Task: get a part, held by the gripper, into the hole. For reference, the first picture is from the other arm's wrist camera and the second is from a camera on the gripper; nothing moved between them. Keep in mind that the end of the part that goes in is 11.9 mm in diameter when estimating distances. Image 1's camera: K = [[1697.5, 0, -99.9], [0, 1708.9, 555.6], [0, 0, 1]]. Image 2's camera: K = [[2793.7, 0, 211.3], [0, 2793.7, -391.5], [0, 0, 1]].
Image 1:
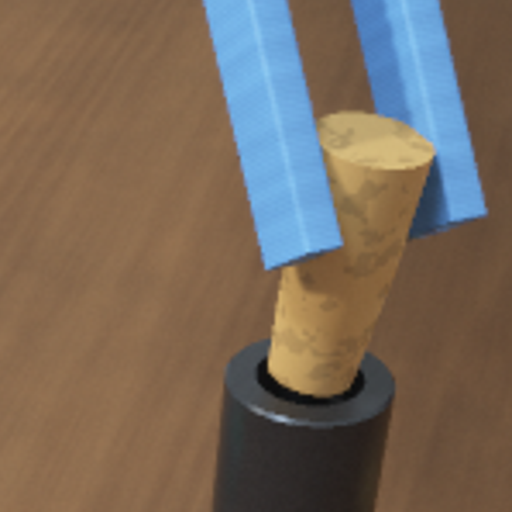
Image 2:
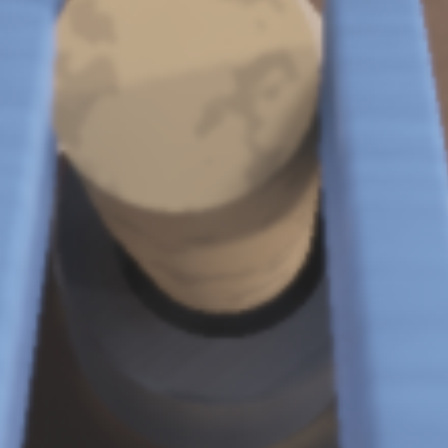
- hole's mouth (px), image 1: (310, 376)
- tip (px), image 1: (310, 371)
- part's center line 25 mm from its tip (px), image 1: (364, 170)
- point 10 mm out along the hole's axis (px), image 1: (320, 299)
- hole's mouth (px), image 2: (223, 224)
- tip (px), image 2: (223, 223)
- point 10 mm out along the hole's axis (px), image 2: (226, 191)
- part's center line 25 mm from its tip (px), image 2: (186, 95)
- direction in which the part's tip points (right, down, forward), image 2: [0.07, 0.44, 0.90]
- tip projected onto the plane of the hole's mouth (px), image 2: (223, 225)
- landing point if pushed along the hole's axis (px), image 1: (309, 376)

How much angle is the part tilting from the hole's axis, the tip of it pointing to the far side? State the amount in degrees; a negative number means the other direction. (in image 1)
0

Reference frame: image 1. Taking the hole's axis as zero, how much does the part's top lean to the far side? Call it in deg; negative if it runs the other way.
0

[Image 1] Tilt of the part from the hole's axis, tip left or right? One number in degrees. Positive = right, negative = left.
-6

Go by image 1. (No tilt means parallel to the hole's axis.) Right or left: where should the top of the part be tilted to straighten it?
left

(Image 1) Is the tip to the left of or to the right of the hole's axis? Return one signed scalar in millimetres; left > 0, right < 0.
0.0

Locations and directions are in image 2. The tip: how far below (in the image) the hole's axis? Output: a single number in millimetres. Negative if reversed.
0.1
